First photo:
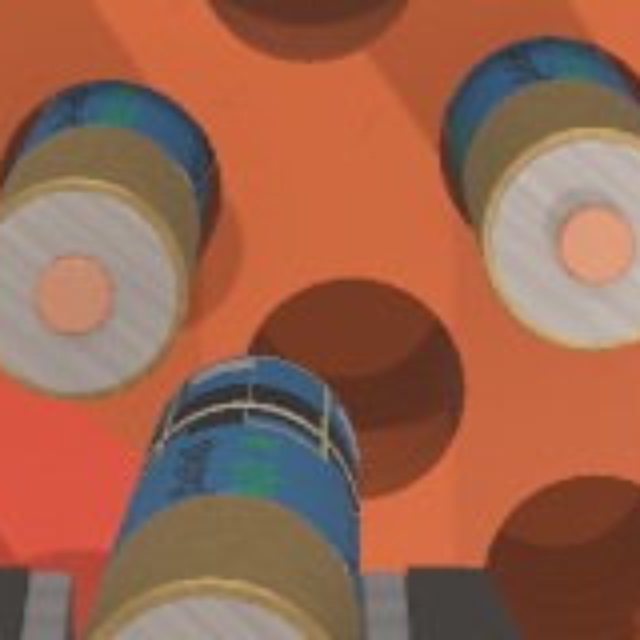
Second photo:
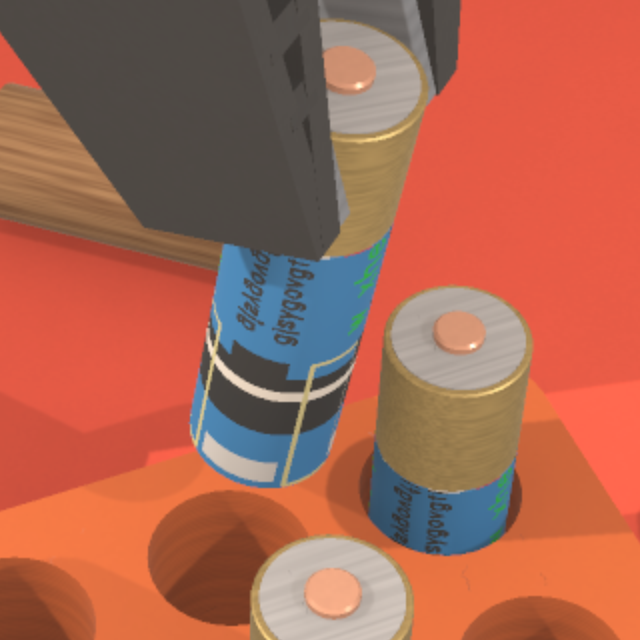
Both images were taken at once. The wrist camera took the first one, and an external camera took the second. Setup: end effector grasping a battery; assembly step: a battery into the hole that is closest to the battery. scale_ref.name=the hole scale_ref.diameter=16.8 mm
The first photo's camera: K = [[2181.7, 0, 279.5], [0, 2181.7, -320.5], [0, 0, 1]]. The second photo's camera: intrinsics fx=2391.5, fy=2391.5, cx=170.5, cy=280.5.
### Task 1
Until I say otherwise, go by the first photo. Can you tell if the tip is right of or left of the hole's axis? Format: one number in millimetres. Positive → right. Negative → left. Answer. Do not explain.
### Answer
-7.0
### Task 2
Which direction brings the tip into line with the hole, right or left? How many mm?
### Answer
7.0 mm right
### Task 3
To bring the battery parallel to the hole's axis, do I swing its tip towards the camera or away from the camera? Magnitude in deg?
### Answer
7 deg towards
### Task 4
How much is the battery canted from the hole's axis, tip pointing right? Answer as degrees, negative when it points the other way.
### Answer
1
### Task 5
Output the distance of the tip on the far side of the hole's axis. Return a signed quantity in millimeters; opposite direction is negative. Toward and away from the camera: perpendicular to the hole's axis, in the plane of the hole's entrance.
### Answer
0.6
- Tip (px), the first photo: [254, 460]
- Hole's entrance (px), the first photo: [352, 389]
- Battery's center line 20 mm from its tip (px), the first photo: [240, 547]
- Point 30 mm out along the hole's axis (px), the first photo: [363, 565]
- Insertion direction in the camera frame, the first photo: [0.01, -0.03, 1.00]
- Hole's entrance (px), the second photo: [230, 556]
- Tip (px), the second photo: [260, 431]
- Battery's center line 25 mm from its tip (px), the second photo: [298, 269]
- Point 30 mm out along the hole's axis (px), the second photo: [233, 362]
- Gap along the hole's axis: 12.1 mm
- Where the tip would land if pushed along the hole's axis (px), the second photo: [258, 505]
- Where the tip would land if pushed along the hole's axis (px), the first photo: [258, 396]
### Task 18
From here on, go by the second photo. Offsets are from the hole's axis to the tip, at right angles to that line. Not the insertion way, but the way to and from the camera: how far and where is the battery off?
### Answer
6.5 mm too far from the camera
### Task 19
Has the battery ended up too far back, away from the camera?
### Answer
Yes
